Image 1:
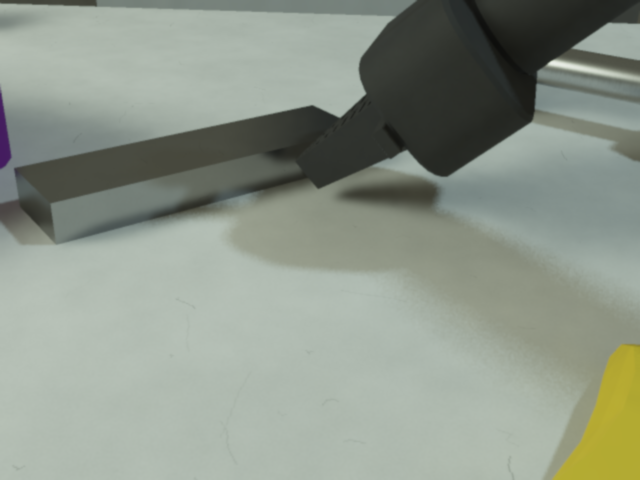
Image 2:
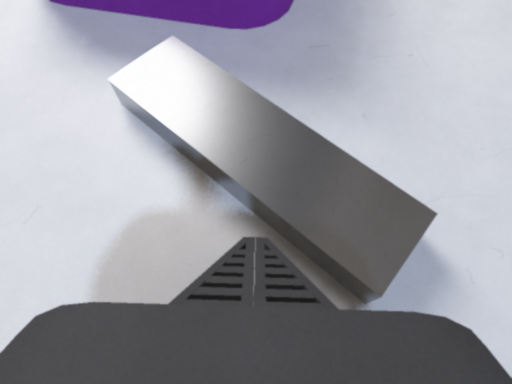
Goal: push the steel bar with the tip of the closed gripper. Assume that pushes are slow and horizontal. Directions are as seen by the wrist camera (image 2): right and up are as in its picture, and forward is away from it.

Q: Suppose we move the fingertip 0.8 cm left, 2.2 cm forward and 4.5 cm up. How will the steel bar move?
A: It slides along with almost no turn.
